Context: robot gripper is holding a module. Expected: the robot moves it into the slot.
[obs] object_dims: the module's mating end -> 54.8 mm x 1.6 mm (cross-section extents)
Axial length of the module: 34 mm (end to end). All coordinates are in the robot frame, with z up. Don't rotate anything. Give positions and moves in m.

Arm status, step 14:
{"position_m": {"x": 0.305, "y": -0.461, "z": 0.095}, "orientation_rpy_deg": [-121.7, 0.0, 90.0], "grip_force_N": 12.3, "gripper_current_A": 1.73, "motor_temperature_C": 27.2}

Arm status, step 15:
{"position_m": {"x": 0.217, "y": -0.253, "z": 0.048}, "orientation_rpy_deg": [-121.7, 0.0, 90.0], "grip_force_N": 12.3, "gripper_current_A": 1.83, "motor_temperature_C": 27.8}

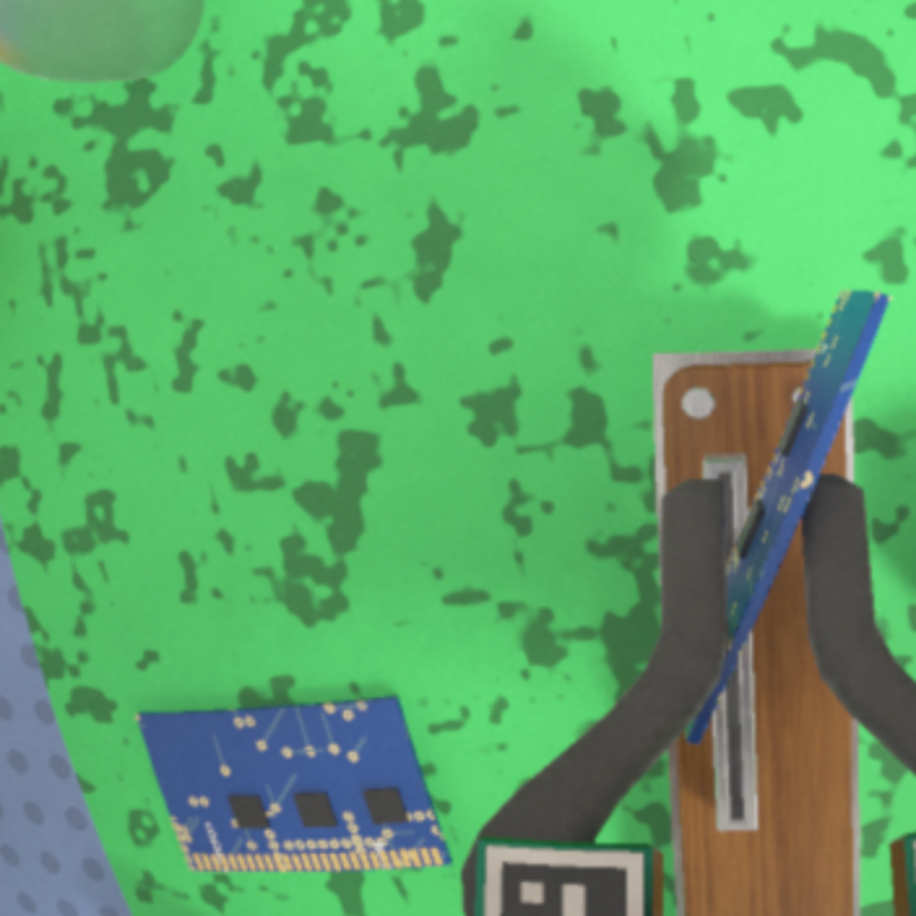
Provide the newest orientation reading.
[-121.7, 0.0, 90.0]
